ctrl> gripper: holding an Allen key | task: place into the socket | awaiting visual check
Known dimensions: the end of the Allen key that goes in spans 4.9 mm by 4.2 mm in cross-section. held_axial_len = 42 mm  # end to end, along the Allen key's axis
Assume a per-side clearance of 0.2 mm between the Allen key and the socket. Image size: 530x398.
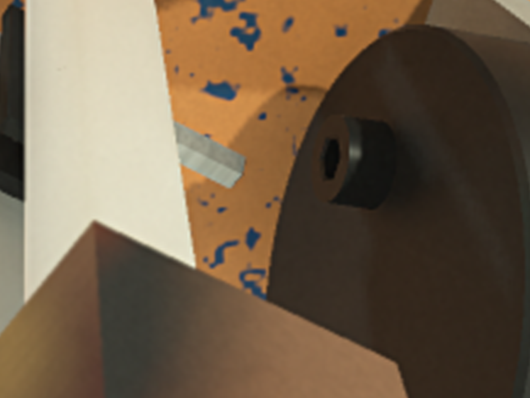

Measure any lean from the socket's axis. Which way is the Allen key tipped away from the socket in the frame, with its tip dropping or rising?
dropping
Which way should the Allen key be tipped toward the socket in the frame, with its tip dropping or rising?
rising
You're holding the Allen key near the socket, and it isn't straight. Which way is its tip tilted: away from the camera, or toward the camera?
away
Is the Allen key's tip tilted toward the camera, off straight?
No.
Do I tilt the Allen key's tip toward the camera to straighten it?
Yes.
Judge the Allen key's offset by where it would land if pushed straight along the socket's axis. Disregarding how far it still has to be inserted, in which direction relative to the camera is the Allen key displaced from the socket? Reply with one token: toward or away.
away
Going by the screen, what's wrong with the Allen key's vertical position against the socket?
It's low
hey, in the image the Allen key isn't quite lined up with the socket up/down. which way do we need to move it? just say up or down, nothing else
up
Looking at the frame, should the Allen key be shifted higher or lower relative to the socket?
Higher
